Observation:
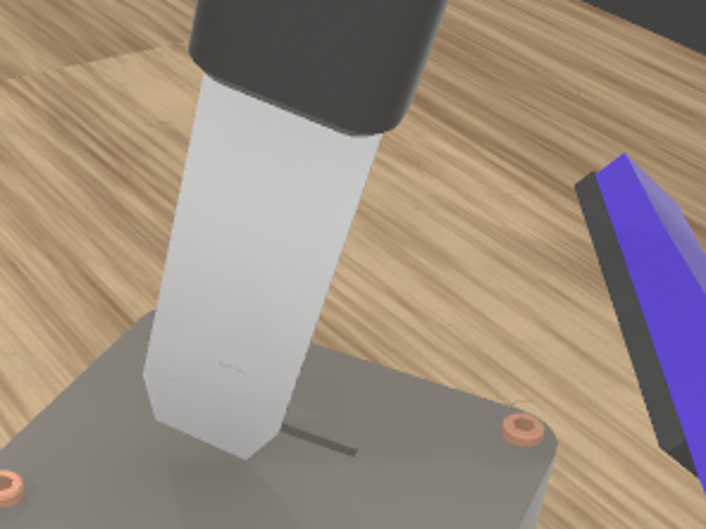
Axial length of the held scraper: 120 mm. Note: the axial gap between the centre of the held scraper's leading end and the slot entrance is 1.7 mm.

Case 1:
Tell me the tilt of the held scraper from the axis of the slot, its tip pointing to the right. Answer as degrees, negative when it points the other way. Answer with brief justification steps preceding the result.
Tip at (201, 438)
50 mm back along its center line: (279, 151)
If it were straight, that would be at (210, 97)
The difference has a component of 72.6 px to the right
At about 9.04 px/mm, that's 72.6 / 9.04 = 8.0 mm
Its top leans asin(8.0 / 50) = 9° that way, so its tip points to the left
Final answer: -9
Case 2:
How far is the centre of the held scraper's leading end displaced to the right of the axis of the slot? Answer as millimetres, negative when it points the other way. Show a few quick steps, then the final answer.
Tip at (201, 438), slot at (289, 428)
Gap along the axis ≈ 1.7 mm
Pushed straight in, it lands at (200, 447)
Its miss has a component of 87.3 px to the left
Scale that way ≈ 7.07 px/mm
Offset = 87.3 / 7.07 = 12.3 mm
Final answer: -12.3
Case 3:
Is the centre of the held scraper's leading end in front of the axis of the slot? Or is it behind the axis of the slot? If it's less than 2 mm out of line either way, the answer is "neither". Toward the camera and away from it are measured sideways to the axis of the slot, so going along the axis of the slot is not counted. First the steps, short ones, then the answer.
Tip at (201, 438), slot at (289, 428)
Gap along the axis ≈ 1.7 mm
Pushed straight in, it lands at (200, 447)
Its miss has a component of 24.3 px toward the viewer
Scale that way ≈ 4.47 px/mm
Offset = 24.3 / 4.47 = 5.4 mm
Final answer: in front
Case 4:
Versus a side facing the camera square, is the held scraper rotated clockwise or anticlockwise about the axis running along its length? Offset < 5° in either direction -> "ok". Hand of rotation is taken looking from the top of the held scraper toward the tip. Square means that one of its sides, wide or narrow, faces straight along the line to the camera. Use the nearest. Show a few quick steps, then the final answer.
Across its tip, its midline runs from (156, 418) to (246, 458)
Square to the camera, that would run from (153, 425) to (248, 451)
So it's rolled about 11° clockwise
Final answer: clockwise
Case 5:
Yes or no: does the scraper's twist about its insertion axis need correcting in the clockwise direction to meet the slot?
Yes
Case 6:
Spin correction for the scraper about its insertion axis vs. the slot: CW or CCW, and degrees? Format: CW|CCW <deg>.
CW 6
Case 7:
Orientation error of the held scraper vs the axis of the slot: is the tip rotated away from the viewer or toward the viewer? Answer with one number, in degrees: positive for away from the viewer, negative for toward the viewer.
11
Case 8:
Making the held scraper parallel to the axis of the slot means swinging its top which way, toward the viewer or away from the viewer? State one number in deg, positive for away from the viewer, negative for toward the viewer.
11
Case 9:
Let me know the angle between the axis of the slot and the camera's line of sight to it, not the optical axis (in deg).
51
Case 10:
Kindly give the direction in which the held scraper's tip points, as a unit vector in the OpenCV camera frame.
[-0.17, 0.62, 0.77]
